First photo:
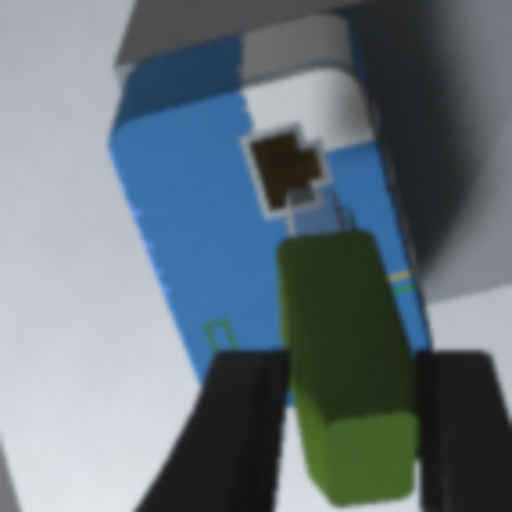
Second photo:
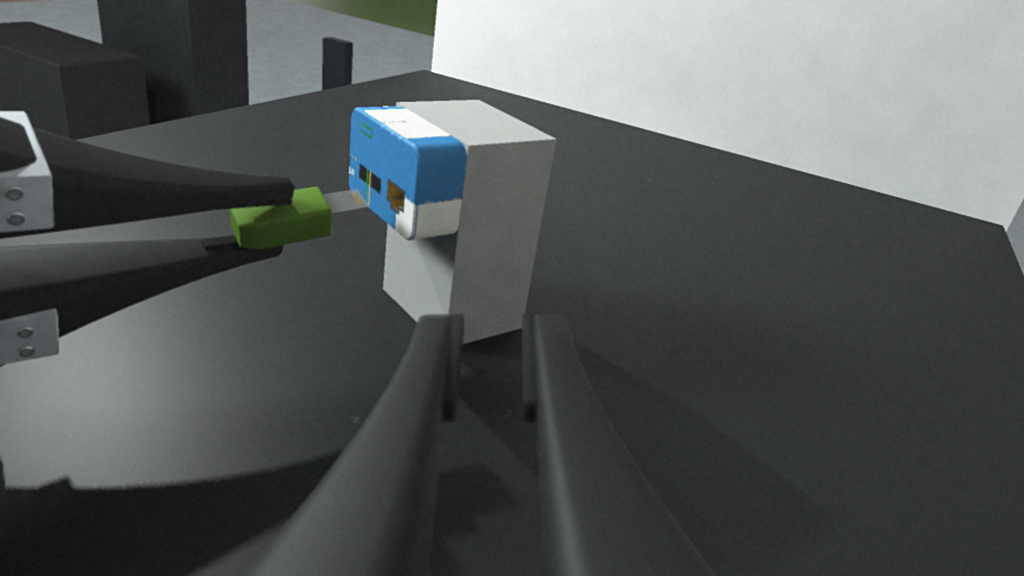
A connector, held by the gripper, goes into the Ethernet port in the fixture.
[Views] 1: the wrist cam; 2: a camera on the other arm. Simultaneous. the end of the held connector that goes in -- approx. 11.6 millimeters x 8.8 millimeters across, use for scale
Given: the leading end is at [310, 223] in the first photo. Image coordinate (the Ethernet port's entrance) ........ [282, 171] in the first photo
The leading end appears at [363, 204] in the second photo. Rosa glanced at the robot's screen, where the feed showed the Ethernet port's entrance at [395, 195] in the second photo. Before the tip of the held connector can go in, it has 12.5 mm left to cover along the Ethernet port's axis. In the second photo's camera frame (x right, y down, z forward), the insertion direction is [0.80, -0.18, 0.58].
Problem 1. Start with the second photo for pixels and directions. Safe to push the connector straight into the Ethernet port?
No. Swing the connector's rear end 3 degrees toward the top of the picture and 7 degrees nearer to the camera, pivoting on its leading end. Turn it 13 degrees anticlockwise, as seen from its rear end. Move the connector 1.9 mm toward the top of the picture and 3.7 mm nearer to the camera. Then push it straight in.
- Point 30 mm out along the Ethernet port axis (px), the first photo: [283, 281]
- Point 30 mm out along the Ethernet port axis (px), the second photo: [322, 204]
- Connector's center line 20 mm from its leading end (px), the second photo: [311, 213]
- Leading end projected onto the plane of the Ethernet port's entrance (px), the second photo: [392, 200]
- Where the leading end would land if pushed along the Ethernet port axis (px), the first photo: [308, 181]
